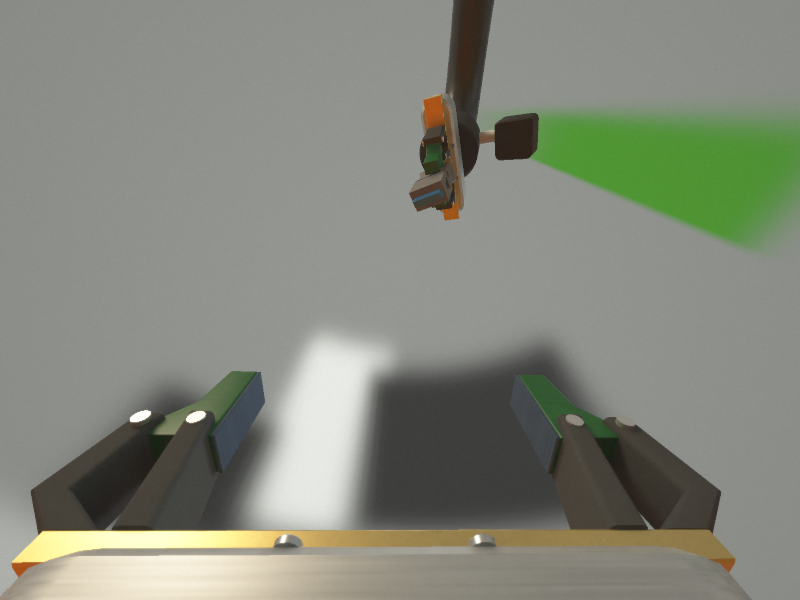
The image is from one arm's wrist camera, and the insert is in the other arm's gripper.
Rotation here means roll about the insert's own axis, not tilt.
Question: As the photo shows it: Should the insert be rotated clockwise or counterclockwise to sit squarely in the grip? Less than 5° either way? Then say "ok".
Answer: clockwise
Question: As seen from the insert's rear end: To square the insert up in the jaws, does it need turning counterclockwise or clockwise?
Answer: counterclockwise
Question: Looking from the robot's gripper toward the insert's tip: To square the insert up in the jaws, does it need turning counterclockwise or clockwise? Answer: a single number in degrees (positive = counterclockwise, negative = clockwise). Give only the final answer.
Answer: +12
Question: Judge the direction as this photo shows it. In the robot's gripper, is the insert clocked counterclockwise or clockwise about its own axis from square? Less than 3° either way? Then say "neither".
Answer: counterclockwise
